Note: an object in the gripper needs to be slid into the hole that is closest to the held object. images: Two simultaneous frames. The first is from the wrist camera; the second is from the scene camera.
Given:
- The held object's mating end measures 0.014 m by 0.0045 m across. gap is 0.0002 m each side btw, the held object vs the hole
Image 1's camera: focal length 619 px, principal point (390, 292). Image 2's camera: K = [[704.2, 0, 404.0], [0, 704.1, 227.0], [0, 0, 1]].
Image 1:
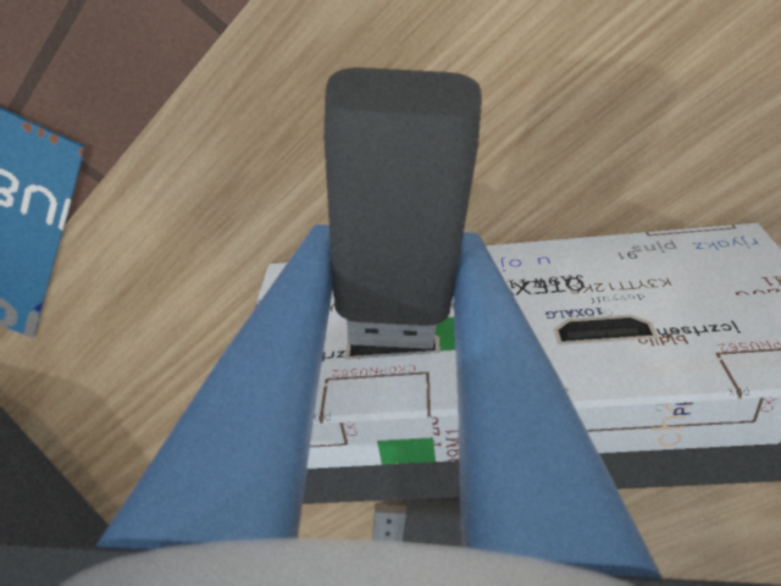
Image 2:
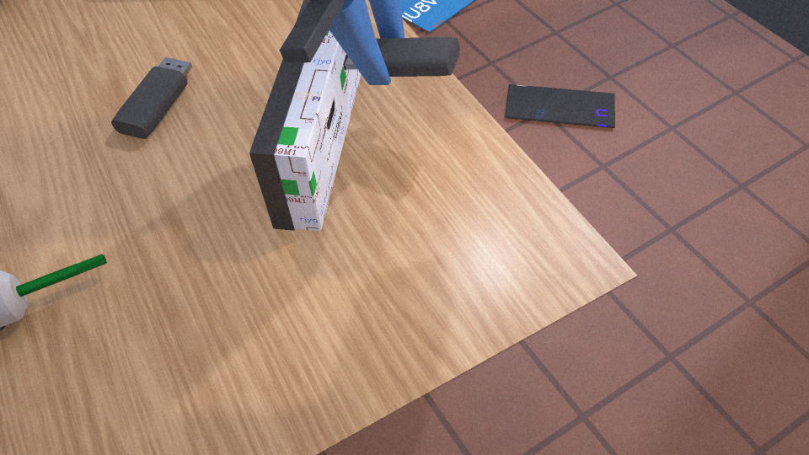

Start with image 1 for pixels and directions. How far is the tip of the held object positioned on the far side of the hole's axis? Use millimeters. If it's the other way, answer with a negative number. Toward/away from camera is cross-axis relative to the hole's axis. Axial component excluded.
0.1

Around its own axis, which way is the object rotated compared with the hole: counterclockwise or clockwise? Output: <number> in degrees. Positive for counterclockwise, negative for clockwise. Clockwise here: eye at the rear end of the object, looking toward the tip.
-2

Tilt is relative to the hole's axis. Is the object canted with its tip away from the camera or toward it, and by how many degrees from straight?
Tip away from the camera, 14°

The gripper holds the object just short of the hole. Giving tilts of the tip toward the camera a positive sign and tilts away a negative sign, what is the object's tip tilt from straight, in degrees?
-14°

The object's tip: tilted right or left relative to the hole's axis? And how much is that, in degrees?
Left, 7°
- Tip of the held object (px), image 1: (390, 336)
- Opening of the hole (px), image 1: (392, 343)
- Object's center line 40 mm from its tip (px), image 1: (401, 135)
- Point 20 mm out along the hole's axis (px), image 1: (377, 243)
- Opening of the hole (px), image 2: (347, 57)
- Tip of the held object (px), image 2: (350, 57)
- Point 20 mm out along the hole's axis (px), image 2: (393, 60)
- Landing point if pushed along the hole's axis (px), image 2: (347, 57)
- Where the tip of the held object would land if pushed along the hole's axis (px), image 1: (391, 343)
